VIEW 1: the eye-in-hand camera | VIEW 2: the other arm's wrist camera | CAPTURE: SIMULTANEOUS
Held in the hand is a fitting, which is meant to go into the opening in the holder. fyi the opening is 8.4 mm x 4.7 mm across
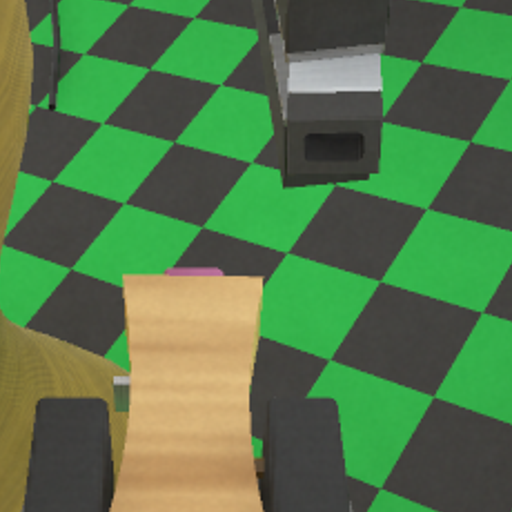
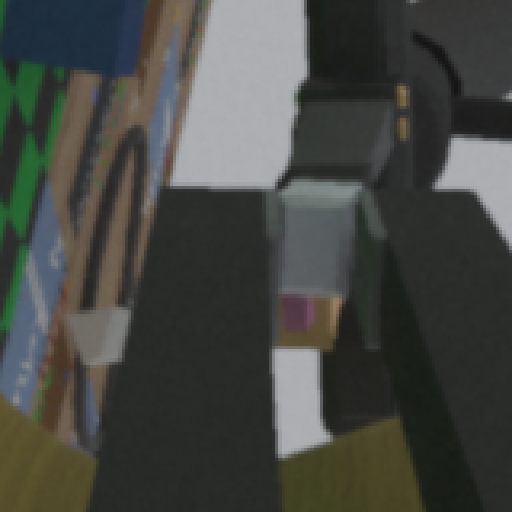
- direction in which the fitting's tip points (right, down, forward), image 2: [-0.21, 0.25, -0.94]
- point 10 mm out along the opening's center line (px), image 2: x=338, y=210
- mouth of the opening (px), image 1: x=333, y=147

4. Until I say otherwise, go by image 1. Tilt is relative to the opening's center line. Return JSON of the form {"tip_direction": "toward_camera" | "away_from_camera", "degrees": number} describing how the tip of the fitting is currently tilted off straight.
{"tip_direction": "away_from_camera", "degrees": 2}

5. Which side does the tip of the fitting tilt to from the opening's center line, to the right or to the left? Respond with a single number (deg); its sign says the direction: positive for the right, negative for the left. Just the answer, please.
-4
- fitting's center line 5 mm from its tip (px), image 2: x=299, y=300

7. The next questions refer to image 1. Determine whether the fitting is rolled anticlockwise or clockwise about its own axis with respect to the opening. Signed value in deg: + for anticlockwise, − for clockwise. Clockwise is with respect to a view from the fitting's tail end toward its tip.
-5
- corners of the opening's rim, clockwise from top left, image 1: x=303, y=133, x=364, y=132, x=362, y=161, x=303, y=161
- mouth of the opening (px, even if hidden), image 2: x=331, y=220
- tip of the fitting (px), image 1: x=193, y=280
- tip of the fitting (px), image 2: x=294, y=308
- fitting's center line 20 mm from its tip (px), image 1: x=190, y=384

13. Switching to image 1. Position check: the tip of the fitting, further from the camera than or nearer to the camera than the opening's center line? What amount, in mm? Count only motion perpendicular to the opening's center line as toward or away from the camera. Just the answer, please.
8.9 mm further
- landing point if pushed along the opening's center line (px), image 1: x=205, y=191
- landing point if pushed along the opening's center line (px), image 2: x=276, y=337

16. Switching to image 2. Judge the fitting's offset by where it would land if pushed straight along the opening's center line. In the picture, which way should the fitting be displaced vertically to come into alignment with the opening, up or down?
Up

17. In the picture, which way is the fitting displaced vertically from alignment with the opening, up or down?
Down
